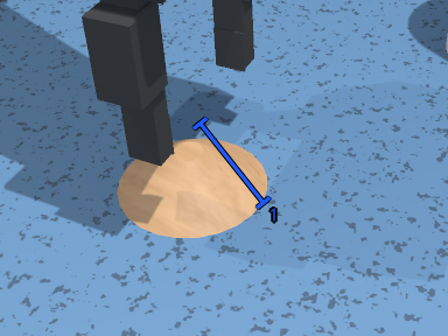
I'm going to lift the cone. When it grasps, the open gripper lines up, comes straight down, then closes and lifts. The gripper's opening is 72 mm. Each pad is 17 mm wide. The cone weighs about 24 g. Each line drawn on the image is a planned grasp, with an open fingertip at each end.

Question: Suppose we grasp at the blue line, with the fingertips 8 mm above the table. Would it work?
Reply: No.
